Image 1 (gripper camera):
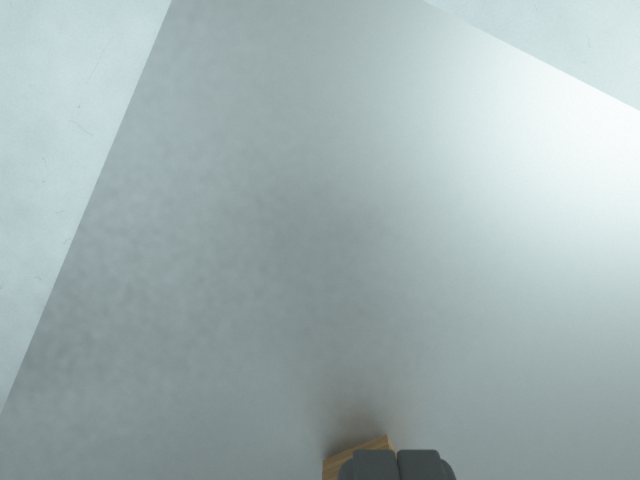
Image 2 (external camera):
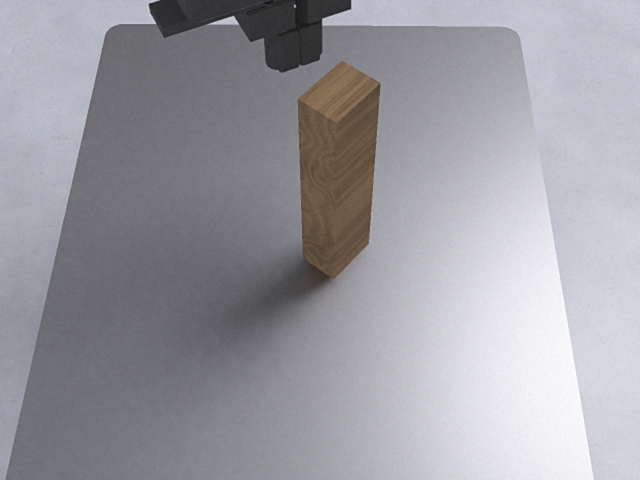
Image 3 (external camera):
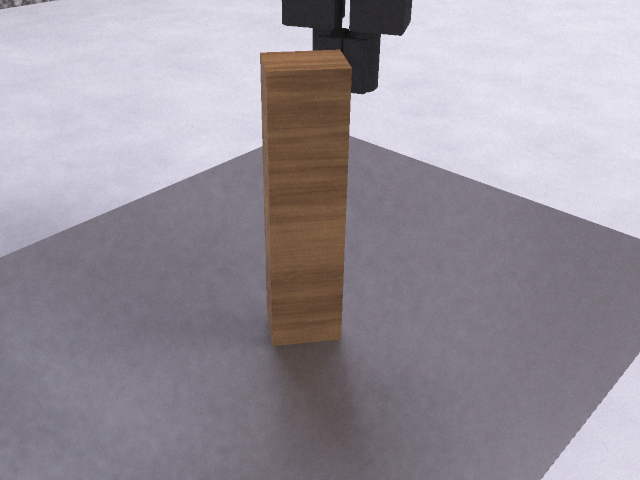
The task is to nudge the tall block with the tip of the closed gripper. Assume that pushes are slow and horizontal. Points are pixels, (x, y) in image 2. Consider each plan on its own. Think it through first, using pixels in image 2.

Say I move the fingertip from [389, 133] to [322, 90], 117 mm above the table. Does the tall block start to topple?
Center of mass: [337, 179]
The push is 117 mm up, and the edge of the base is 11 mm past the center of mass.
Tipping takes table friction over about 0.1, and most tables have more.
Answer: Yes

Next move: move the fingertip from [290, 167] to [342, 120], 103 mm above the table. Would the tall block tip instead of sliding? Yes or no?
Center of mass: [337, 179]
The push is 103 mm up, and the edge of the base is 15 mm past the center of mass.
Tipping takes table friction over about 0.1, and most tables have more.
Answer: Yes
